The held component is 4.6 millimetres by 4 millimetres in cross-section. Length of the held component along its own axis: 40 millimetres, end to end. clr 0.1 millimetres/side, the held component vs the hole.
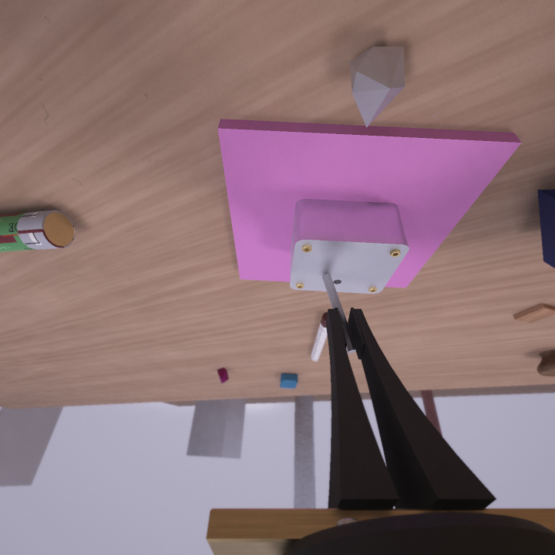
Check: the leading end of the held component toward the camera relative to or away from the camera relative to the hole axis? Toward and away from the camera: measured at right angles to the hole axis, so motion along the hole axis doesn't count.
toward
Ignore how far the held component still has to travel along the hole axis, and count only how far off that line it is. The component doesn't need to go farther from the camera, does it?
Yes, it does.
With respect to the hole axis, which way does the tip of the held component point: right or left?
left
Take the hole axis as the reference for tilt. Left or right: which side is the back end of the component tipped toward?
Right
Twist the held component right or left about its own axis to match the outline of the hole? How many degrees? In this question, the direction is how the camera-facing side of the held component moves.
Hard to tell from this view: somewhere between 11° left and 41° right. I'd look again from closer, or from another side.
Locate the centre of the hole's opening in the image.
[337, 281]
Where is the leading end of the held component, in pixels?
[326, 275]
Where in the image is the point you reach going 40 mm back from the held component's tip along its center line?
[352, 351]
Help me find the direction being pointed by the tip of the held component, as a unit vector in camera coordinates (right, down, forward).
[-0.19, -0.83, 0.52]
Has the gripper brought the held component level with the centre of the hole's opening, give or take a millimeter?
yes
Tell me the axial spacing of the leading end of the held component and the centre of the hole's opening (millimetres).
0.6 mm
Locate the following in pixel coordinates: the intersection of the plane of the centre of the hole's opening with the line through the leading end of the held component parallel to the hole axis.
[326, 274]
